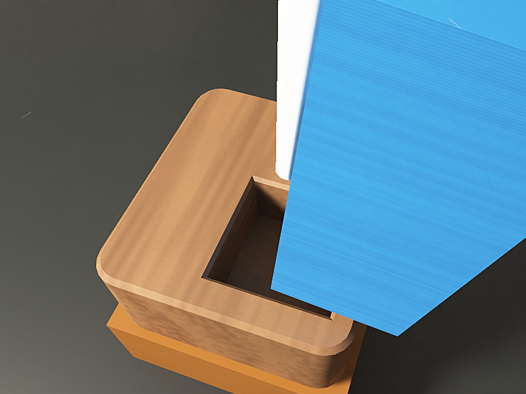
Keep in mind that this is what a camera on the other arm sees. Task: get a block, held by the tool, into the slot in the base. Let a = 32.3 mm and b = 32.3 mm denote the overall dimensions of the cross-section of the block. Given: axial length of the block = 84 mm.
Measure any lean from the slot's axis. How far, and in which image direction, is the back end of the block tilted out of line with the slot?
6.2° to the right
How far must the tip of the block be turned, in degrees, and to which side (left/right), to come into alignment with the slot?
6.2 degrees, right
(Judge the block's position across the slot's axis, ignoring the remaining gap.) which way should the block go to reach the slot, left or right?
left
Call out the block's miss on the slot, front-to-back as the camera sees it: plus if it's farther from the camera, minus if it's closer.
-5.1 mm
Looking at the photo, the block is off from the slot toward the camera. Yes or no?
Yes
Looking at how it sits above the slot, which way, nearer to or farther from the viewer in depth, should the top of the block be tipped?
Away from the viewer
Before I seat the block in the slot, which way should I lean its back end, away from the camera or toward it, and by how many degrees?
Away from the camera, by 6.6 degrees.
